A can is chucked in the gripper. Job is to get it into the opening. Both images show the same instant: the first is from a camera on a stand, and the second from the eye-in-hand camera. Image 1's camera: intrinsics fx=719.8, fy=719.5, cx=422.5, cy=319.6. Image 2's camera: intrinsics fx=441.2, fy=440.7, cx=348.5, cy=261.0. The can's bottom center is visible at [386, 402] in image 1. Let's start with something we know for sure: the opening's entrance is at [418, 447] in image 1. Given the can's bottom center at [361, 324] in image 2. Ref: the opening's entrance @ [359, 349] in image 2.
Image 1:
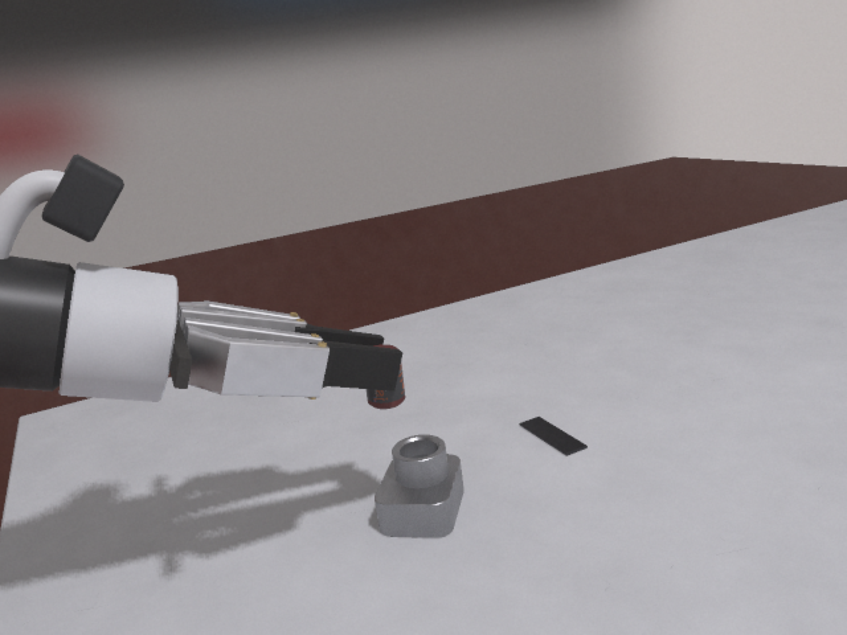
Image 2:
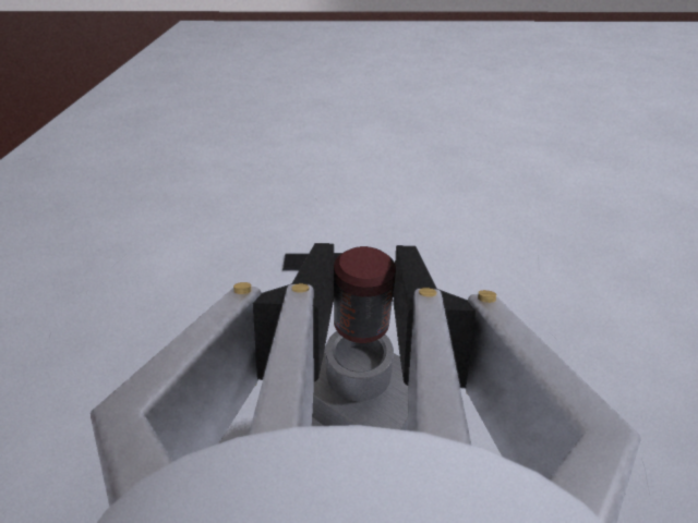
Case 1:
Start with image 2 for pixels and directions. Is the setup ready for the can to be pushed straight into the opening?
Not yet. Shift the can 0.5 mm to the left and 15.9 mm further from the camera. Then push it straight in.
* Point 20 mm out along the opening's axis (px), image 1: [414, 418]
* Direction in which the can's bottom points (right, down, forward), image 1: [0.09, 0.94, 0.33]
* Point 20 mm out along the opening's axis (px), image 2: [360, 321]
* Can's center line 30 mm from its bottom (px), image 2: [364, 268]
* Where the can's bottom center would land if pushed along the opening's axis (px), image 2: [359, 377]
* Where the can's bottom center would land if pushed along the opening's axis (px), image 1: [394, 455]
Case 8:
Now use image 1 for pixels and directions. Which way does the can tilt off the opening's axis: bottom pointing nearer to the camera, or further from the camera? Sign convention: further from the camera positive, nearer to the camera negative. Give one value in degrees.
1
